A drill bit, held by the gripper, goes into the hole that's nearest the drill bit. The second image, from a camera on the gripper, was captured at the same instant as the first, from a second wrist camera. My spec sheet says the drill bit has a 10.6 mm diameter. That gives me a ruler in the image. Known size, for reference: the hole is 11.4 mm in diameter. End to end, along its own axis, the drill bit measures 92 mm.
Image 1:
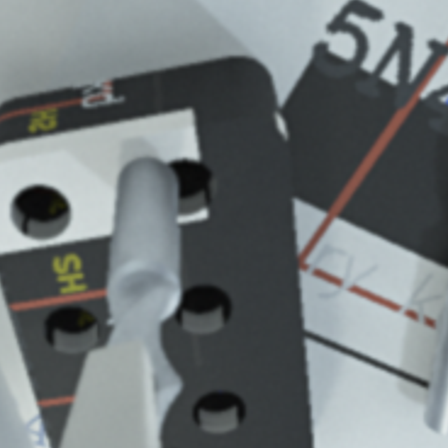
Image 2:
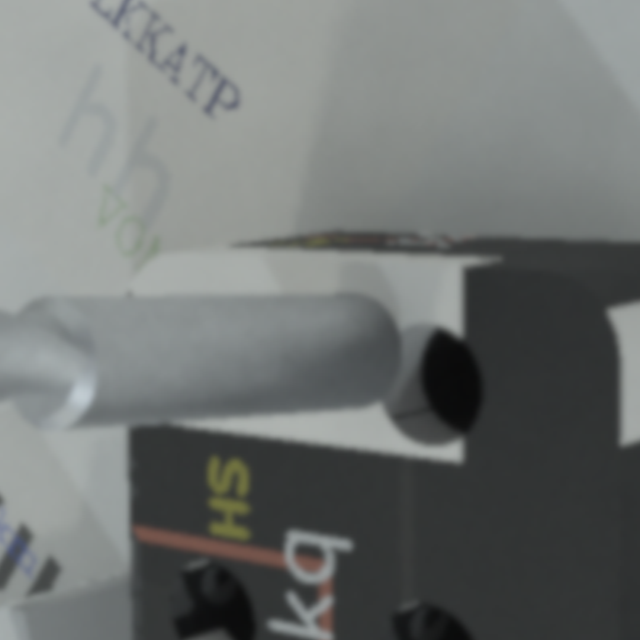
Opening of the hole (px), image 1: [183, 187]
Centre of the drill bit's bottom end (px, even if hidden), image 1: [146, 184]
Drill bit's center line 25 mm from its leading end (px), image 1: [144, 247]
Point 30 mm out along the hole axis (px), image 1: [190, 280]
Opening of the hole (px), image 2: [429, 385]
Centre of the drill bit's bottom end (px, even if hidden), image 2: [361, 351]
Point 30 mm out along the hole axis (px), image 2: [212, 434]
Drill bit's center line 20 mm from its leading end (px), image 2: [217, 357]
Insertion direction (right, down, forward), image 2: [0.74, -0.14, 0.66]
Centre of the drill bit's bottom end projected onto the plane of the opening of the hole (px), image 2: [372, 348]
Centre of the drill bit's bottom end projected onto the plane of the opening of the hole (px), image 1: [146, 179]

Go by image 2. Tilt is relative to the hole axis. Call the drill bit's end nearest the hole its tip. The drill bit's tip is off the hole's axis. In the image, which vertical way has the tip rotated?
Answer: Down

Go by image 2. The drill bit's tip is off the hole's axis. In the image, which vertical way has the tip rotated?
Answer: Down

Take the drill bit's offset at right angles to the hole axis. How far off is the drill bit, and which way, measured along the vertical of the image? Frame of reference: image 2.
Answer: 4.3 mm toward the top

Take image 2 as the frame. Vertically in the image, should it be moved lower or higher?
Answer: Lower

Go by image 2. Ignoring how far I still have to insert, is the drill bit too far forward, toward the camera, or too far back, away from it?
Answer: It's too far back.
